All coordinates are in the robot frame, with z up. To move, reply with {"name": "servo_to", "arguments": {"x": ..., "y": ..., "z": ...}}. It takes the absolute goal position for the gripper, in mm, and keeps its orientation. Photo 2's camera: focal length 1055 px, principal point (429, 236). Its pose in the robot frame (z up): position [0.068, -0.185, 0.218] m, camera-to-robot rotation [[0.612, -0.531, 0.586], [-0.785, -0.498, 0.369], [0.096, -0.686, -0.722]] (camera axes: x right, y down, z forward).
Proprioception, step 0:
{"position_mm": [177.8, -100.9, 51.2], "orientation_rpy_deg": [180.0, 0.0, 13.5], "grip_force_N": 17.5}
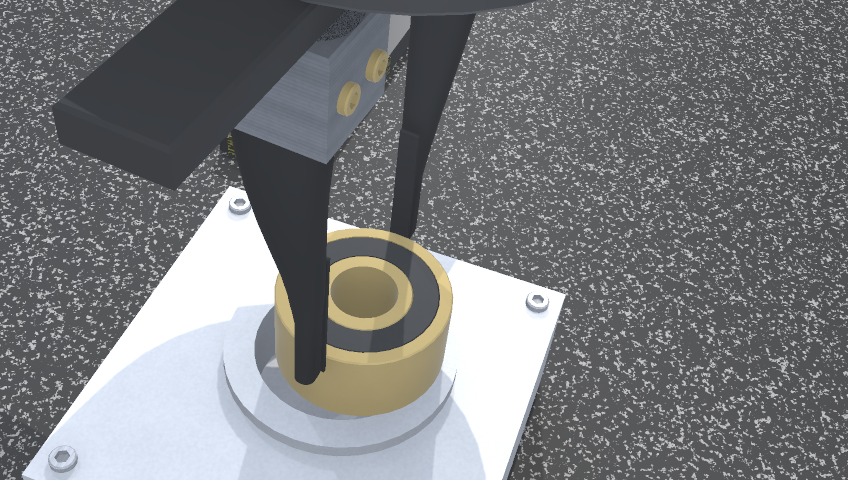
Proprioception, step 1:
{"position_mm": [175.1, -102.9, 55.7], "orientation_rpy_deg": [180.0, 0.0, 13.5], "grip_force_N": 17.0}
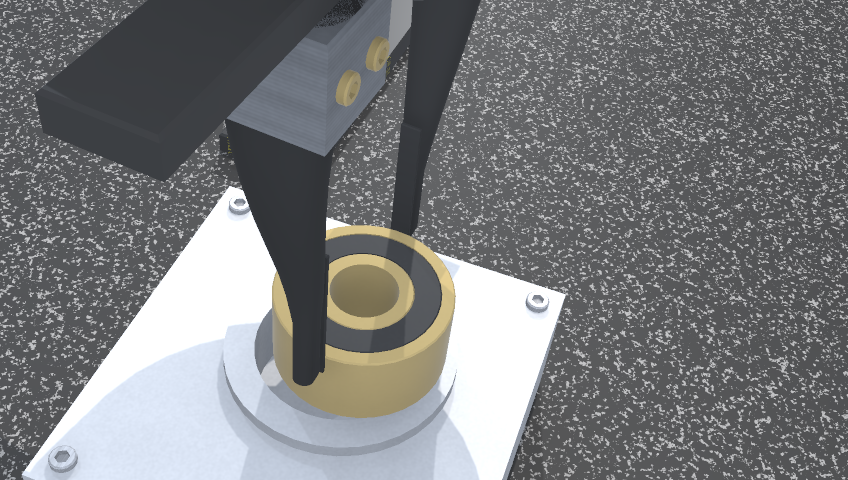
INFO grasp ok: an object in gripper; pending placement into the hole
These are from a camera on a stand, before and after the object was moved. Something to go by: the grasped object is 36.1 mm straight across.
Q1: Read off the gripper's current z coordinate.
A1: 55.7
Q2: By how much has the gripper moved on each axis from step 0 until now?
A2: [-2.7, -2.0, 4.5]
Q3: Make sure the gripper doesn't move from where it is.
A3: {"name": "servo_to", "arguments": {"x": 175.1, "y": -102.9, "z": 55.7}}
